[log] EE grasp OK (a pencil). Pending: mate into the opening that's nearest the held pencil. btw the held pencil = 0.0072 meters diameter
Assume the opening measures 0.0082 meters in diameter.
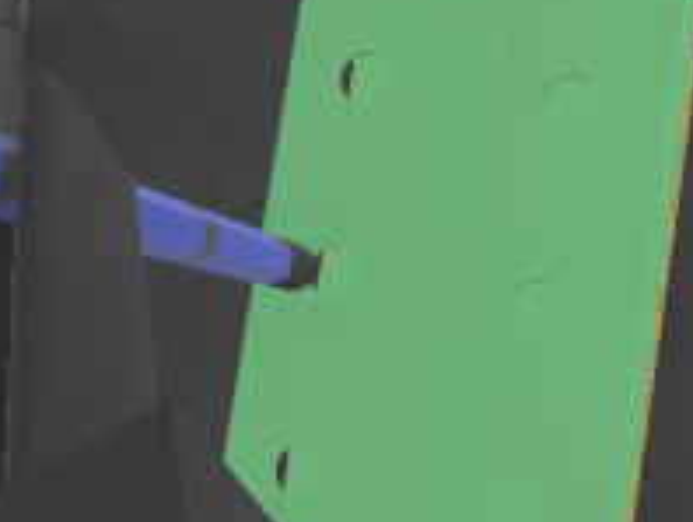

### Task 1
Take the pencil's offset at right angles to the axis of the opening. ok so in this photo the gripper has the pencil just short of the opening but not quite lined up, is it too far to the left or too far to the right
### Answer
too far to the left

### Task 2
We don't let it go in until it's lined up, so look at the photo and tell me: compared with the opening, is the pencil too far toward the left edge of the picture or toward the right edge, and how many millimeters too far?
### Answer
Toward the left edge, 4 mm

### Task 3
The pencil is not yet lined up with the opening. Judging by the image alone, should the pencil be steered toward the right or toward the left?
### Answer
Toward the right
